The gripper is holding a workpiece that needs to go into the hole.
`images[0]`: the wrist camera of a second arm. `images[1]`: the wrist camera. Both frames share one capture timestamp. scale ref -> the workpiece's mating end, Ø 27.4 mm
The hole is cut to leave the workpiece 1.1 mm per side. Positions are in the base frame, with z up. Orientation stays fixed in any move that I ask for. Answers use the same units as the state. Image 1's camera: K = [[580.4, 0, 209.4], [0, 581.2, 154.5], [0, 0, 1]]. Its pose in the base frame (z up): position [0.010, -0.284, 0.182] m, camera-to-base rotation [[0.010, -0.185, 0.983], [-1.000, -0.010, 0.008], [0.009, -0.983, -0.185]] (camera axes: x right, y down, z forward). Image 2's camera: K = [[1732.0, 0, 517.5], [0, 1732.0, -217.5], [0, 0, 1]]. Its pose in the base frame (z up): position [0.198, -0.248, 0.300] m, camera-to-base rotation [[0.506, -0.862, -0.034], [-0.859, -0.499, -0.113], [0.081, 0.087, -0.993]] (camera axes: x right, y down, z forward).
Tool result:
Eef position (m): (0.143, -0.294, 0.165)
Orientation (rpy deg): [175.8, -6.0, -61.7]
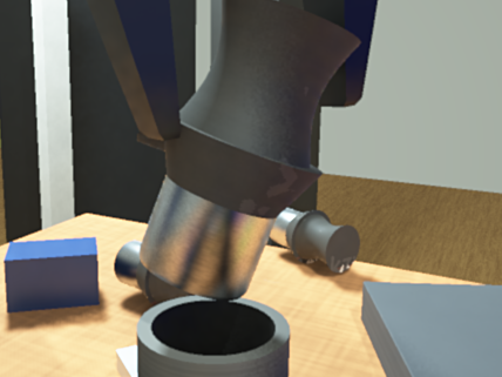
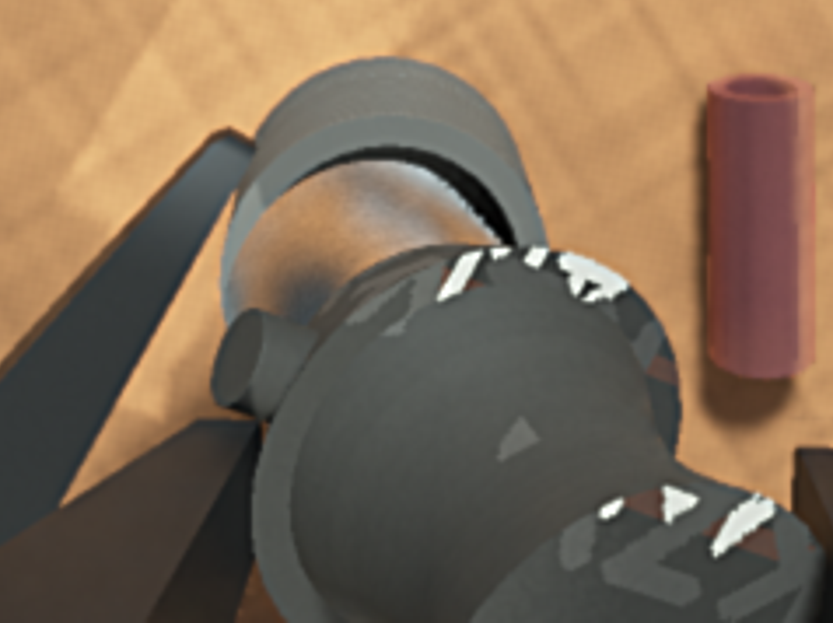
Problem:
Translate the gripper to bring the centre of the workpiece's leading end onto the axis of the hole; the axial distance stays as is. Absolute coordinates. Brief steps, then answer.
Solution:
Now at (0.143, -0.294, 0.165)
Move by (-0.002, -0.005, 0.000)
x: 0.143 - 0.002 = 0.141
y: -0.294 - 0.005 = -0.299
z: 0.165 + 0.000 = 0.165
Final answer: (0.141, -0.299, 0.165)
